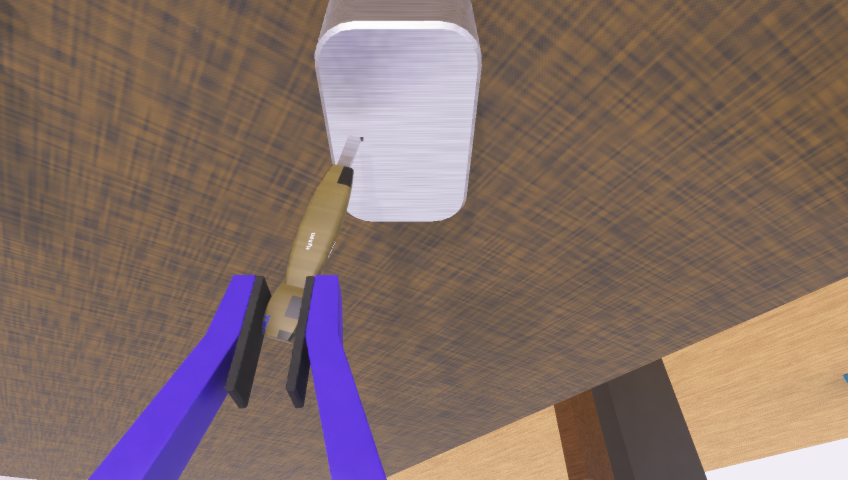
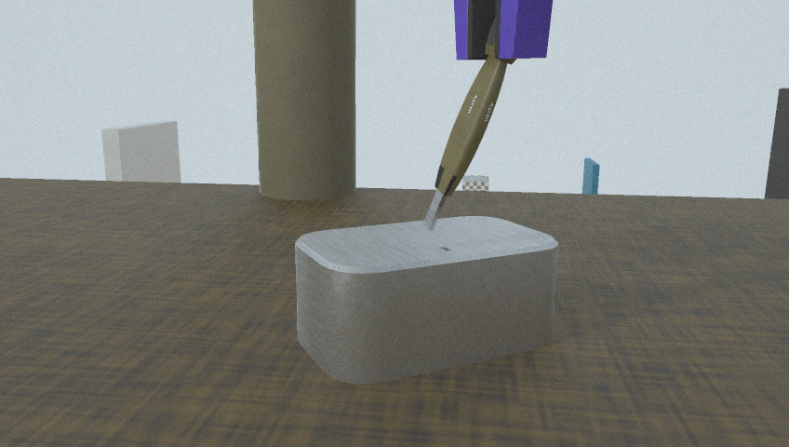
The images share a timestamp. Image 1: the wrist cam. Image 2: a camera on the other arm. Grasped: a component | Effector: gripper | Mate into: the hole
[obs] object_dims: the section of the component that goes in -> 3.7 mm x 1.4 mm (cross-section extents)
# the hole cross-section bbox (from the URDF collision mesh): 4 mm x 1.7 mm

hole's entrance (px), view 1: (357, 139)
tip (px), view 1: (354, 137)
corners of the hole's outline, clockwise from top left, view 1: (350, 137), (363, 137), (363, 141), (351, 141)
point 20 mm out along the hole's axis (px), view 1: (351, 182)
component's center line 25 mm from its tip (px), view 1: (327, 209)
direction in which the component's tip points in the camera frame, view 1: [0.25, -0.88, 0.40]
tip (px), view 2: (427, 227)
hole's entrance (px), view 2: (445, 248)
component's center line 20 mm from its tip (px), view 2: (454, 162)
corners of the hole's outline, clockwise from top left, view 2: (439, 247), (444, 246), (451, 250), (446, 250)
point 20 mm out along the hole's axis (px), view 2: (446, 179)
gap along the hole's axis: 7 mm
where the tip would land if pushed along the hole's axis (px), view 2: (427, 250)
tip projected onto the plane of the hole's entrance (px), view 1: (356, 124)
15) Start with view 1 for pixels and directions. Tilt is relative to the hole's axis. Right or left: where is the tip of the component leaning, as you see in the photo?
right
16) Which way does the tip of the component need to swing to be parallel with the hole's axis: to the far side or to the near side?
far side
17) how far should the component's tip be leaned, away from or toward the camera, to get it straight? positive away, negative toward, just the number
+18°
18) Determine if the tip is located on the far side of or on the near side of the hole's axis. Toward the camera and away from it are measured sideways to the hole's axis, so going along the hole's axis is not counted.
near side
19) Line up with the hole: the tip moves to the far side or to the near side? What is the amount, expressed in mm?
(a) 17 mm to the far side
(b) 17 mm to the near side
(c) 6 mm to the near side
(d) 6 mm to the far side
d
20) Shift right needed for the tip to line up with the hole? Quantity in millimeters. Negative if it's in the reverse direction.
1
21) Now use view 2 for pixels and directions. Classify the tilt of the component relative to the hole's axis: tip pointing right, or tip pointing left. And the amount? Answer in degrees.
21° left
